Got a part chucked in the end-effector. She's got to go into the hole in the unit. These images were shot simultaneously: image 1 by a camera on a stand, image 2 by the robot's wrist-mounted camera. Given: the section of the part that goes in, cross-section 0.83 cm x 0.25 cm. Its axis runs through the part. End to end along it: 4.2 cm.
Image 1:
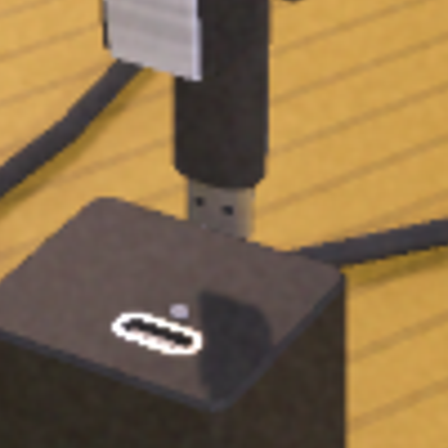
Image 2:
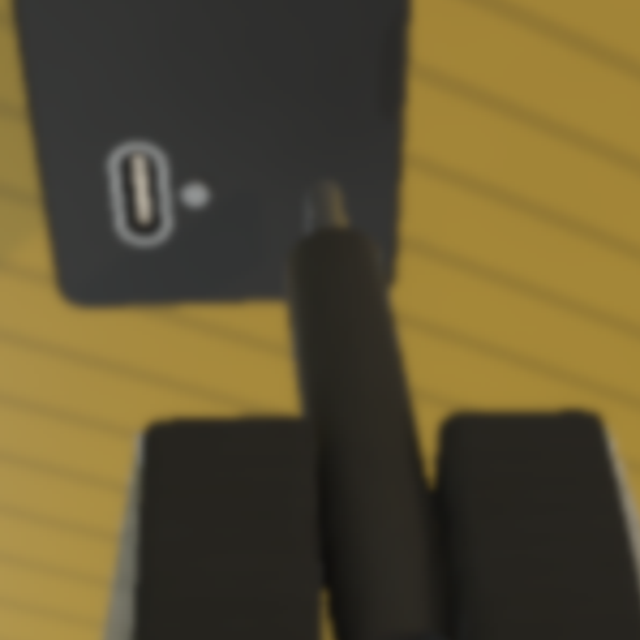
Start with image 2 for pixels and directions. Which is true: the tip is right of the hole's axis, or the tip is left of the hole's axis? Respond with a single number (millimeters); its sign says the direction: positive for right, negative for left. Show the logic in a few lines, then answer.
Tip at (322, 221), hole at (141, 195)
Gap along the axis ≈ 5.1 mm
Pushed straight in, it lands at (320, 181)
Its miss has a component of 179.1 px right
Scale that way ≈ 12.55 px/mm
Offset = 179.1 / 12.55 = 14.3 mm
So: 14.3
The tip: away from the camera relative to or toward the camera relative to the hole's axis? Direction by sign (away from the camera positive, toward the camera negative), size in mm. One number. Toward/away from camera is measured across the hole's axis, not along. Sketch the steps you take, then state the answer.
Image 2: tip at (322, 221), hole at (141, 195)
Image 1: tip at (219, 227), hole at (157, 334)
Let g be the gap along the axis, d the offset away from image 2's camera, and s the offset to the right in image 2
s ≈ 14.3 mm
In image 2 it looks 0.8 mm out along the axis: 0.6 g + 0.79 d - 0.08 s = 0.8
In image 1 it looks 11.4 mm out along the axis: 0.81 g - 0.34 d + 0.48 s = 11.4
Solving: g = 5.0 mm, d = -1.4 mm
So: -1.4
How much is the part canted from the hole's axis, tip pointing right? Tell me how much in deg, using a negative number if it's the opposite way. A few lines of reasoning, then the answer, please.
Tip at (322, 221)
30 mm back along its center line: (373, 518)
If it were straight, that would be at (343, 519)
The difference has a component of 29.7 px right
At about 16.0 px/mm, that's 29.7 / 16.0 = 1.9 mm
Its back end leans asin(1.9 / 30) = 4° that way, so its tip points left
So: -4
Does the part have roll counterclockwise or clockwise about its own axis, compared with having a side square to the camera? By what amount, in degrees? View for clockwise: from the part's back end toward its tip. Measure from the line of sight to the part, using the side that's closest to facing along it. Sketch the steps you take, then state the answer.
Across its tip, its midline runs from (306, 222) to (338, 220)
Square to the camera, that would run from (306, 223) to (338, 218)
So it's rolled about 8° clockwise
So: Clockwise, 8°
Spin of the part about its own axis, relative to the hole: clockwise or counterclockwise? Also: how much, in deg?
0°
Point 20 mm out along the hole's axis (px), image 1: (151, 176)
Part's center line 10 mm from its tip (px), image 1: (220, 147)
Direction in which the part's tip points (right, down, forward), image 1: [0.01, 0.89, 0.46]
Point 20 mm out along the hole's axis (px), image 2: (126, 366)
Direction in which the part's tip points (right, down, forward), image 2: [-0.10, -0.80, 0.59]
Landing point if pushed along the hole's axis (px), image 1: (220, 265)
